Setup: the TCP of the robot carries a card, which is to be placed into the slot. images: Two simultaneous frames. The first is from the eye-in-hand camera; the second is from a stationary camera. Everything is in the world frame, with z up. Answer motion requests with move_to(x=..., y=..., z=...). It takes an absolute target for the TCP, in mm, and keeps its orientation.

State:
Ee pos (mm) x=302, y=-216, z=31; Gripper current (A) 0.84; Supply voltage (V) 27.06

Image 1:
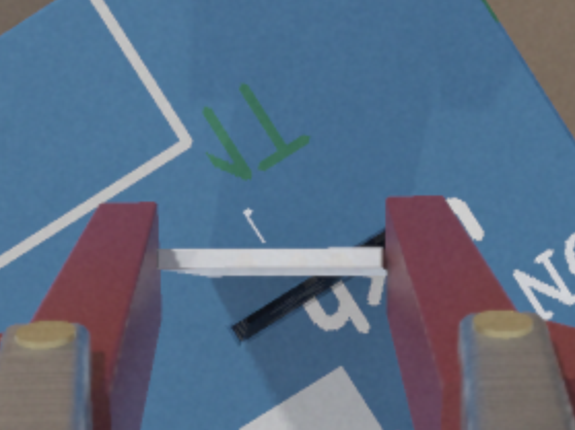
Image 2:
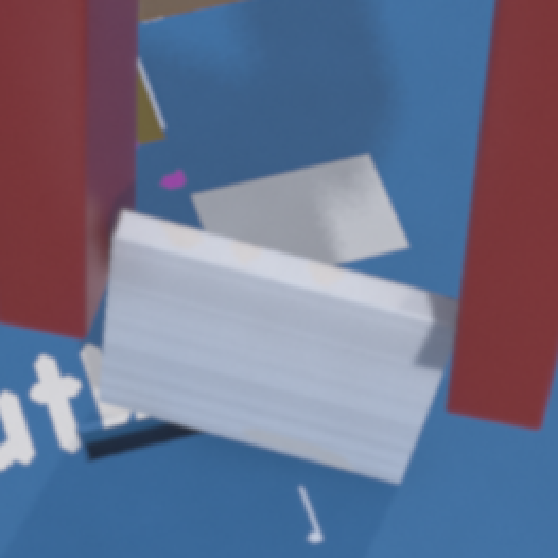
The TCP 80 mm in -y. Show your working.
Now at x=302, y=-216, z=31
Move by x=0, y=-80, z=0
x: 302 + 0 = 302
y: -216 - 80 = -296
z: 31 + 0 = 31
Final answer: move_to(x=302, y=-296, z=31)
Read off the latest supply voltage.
27.06 V
